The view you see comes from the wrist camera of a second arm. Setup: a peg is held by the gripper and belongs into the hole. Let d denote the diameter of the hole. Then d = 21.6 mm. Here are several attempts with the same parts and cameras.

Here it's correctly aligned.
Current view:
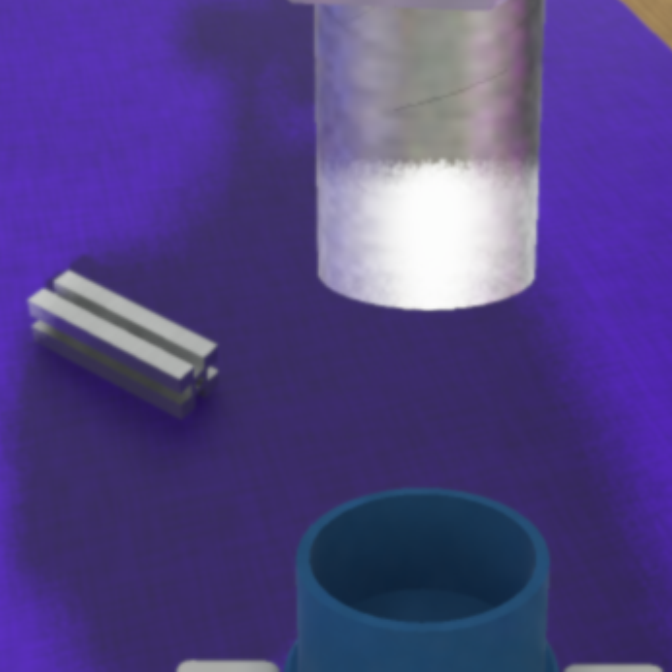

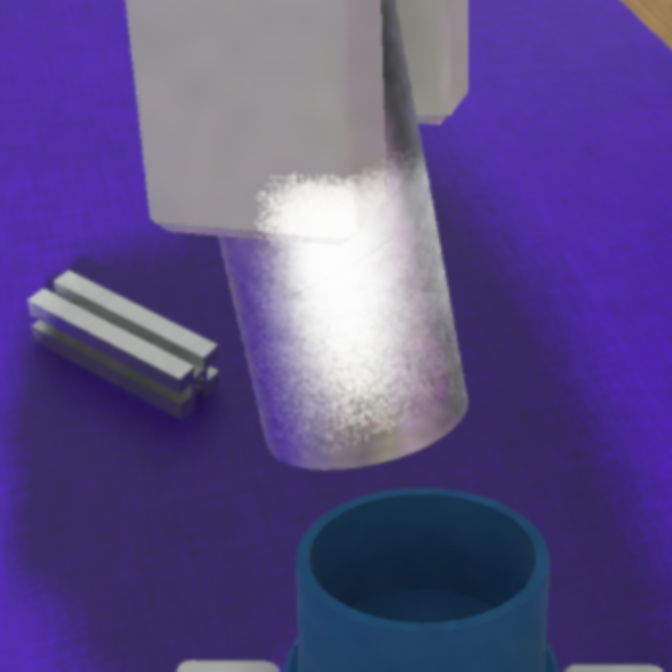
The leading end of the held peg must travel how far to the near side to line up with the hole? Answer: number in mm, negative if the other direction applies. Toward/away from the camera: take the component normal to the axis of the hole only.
1.8
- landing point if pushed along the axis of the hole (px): (367, 542)

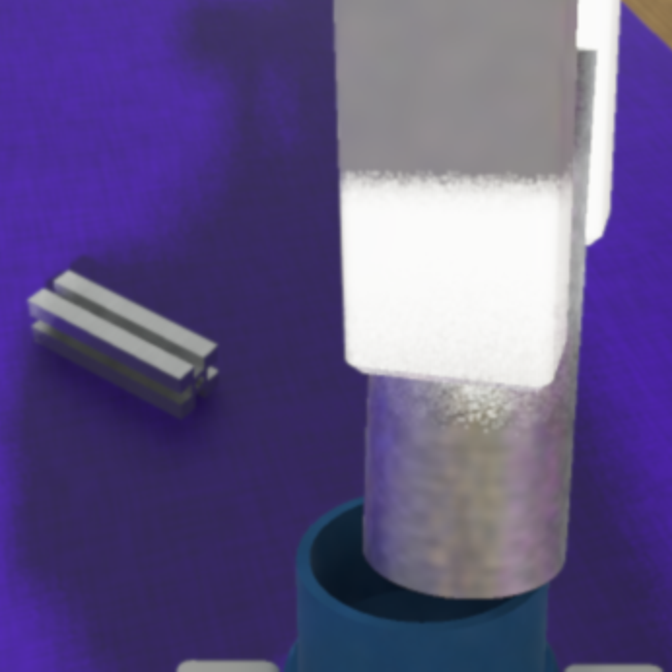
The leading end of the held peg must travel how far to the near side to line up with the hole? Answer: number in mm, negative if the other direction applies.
-0.8
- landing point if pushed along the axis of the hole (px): (463, 557)

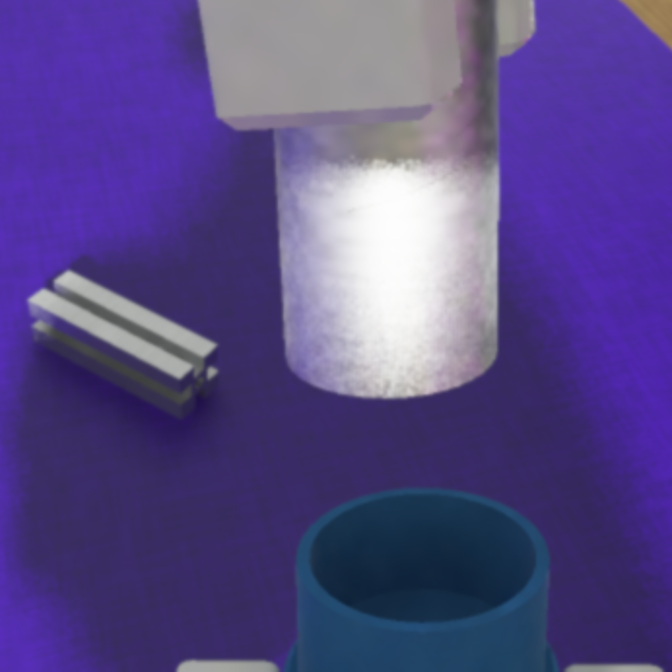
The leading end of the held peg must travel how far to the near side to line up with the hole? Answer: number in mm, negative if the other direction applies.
0.8
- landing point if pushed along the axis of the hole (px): (391, 547)

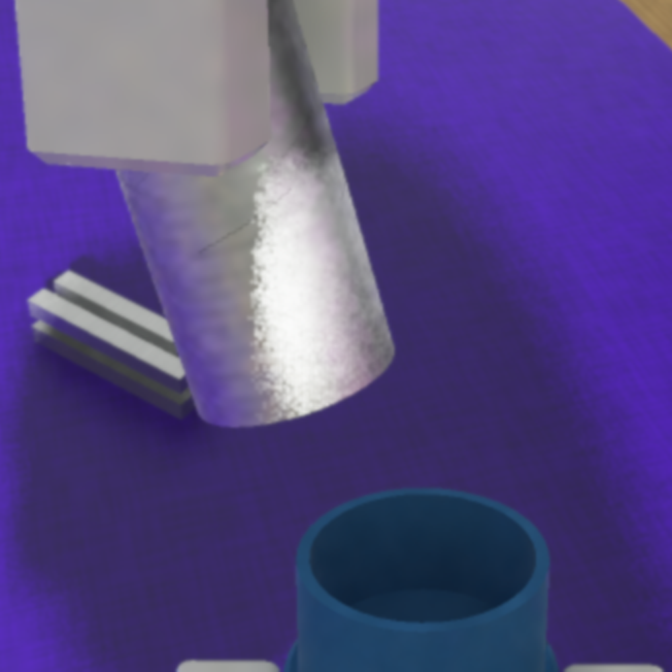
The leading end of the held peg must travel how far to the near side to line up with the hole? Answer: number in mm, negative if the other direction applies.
4.2
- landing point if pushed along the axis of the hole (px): (299, 531)

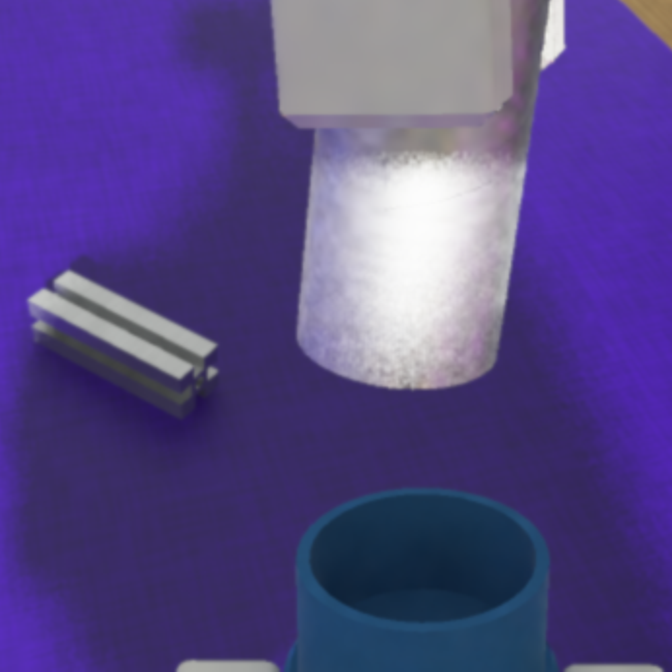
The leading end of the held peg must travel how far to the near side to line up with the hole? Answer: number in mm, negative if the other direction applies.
5.4
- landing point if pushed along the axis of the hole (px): (396, 521)

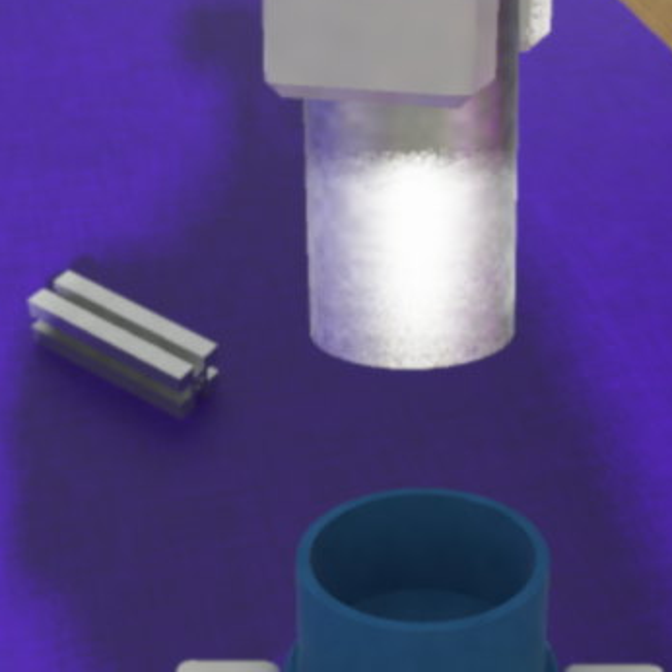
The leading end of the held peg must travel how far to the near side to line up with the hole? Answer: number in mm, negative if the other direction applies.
4.8
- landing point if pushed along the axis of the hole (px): (410, 525)

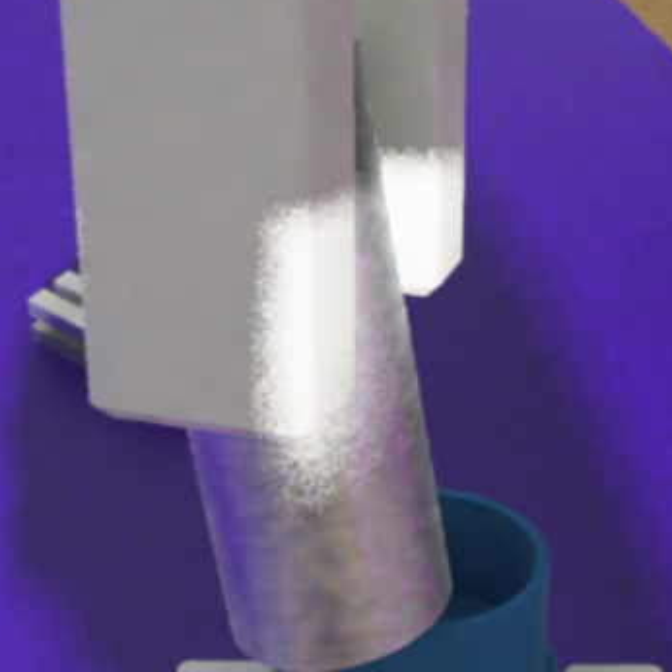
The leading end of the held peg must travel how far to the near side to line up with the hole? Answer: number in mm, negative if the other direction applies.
-9.9
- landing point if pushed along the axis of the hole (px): (342, 617)
